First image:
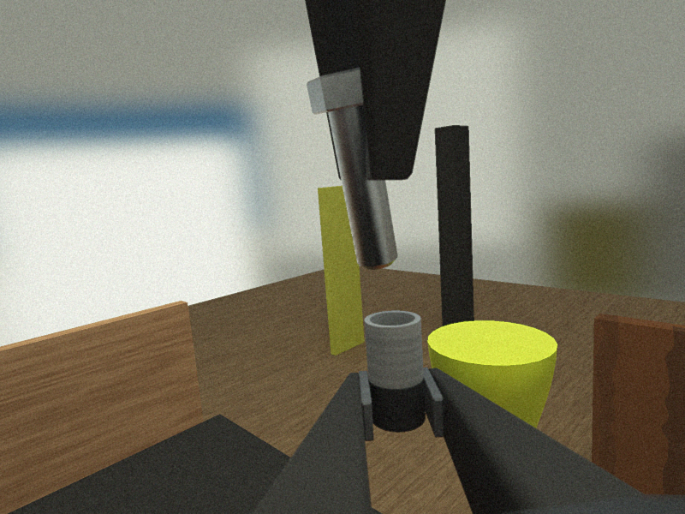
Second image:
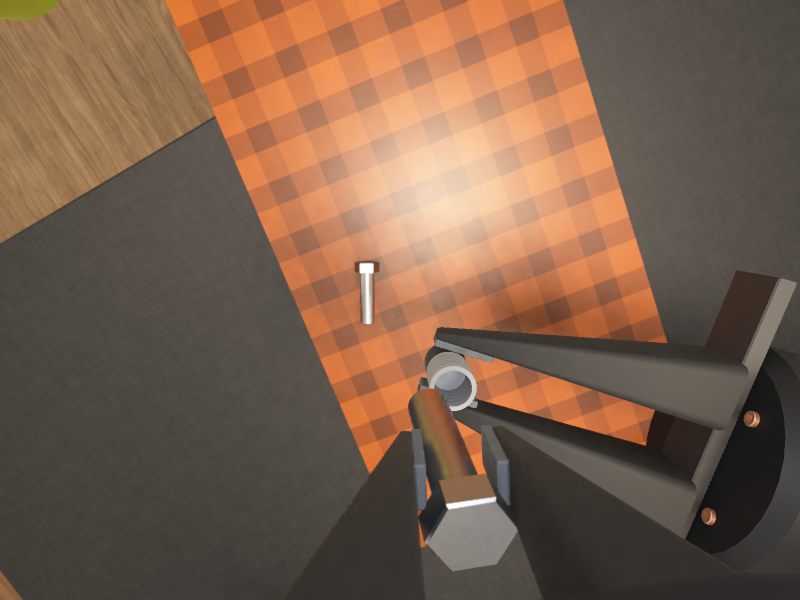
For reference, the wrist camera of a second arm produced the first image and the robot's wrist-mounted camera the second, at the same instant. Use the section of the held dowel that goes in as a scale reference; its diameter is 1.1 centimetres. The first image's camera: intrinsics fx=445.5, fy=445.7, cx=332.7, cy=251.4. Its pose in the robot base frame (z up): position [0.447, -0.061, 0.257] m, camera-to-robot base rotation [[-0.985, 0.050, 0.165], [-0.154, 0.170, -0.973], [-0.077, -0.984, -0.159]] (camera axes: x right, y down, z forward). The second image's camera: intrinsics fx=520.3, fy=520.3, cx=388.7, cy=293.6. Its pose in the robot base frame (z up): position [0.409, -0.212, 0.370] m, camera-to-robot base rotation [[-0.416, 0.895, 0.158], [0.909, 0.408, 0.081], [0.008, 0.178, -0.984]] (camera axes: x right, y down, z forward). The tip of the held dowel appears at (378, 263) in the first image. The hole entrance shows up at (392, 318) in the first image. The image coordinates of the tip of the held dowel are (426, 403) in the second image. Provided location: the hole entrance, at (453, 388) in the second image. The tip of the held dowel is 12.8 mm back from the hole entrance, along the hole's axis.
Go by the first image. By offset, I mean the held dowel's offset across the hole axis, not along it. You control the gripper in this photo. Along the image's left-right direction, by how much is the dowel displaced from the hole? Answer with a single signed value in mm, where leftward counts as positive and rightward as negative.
+2.8 mm
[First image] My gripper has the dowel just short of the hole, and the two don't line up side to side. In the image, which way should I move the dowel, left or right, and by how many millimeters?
Right, 2.8 mm
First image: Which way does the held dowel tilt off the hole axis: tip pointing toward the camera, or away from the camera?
away
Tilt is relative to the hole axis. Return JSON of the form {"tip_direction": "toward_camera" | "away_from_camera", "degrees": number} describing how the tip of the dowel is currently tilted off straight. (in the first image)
{"tip_direction": "away_from_camera", "degrees": 10.1}
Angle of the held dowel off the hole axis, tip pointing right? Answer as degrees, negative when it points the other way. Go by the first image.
6.2
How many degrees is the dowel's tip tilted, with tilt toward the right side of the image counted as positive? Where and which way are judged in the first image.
6.2°
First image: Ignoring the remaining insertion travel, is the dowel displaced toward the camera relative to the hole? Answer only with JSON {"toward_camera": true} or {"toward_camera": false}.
{"toward_camera": false}
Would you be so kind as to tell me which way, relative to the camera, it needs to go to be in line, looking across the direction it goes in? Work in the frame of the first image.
Toward the camera
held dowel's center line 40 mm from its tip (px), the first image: (350, 111)
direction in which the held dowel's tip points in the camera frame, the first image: [0.20, 0.93, 0.30]
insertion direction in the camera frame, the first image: [0.07, 0.99, 0.14]
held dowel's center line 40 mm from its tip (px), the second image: (462, 504)
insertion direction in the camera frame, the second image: [0.01, -0.17, 0.99]
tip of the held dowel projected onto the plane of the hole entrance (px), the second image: (423, 387)
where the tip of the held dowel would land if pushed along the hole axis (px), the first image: (381, 309)
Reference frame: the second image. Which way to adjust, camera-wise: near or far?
Far.
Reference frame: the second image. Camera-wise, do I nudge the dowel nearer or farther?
farther
